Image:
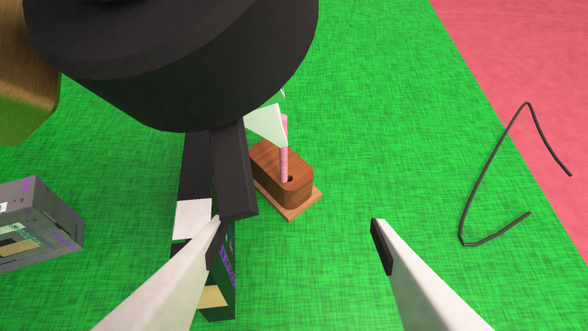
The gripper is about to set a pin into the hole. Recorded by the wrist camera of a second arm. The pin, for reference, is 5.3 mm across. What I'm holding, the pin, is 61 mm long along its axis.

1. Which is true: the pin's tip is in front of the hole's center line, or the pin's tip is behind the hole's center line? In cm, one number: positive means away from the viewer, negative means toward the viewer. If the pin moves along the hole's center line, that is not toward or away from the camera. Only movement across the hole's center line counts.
-0.4
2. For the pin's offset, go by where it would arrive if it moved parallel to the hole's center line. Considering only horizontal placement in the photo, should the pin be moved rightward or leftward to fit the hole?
It should be moved rightward.
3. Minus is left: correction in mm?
3 mm
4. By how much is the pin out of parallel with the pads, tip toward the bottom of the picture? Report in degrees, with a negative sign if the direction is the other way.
16
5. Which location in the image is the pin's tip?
[283, 179]
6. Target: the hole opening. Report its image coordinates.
[288, 178]
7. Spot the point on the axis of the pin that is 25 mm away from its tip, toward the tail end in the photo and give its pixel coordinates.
[283, 157]
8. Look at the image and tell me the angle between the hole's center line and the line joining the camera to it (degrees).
36
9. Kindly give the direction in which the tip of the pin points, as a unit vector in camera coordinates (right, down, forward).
[-0.01, 0.61, 0.79]
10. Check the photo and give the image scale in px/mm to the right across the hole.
1.4
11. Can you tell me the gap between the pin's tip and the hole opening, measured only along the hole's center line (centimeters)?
0.4
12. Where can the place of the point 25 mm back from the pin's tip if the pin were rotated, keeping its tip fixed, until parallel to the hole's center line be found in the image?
[283, 157]
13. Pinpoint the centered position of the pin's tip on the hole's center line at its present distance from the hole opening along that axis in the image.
[288, 174]
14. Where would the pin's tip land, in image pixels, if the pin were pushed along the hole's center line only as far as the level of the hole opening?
[283, 182]
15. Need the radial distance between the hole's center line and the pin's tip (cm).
0.5
